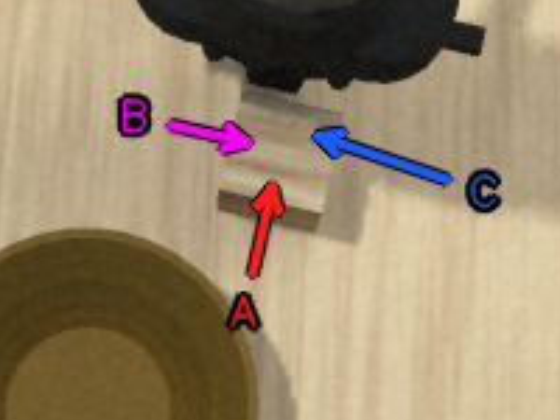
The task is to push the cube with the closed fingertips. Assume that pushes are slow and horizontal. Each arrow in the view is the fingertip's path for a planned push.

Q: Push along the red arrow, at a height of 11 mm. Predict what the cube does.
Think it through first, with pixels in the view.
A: The push goes from [252, 273] to [272, 187].
In the view, it goes mostly up.
The center of mass is at [278, 162]. Projected to the push's height, it's at [277, 167].
The push's line passes through the center of mass.
Pushing up, through the center of mass, slides it with almost no turn.
Answer: It slides along with almost no turn.
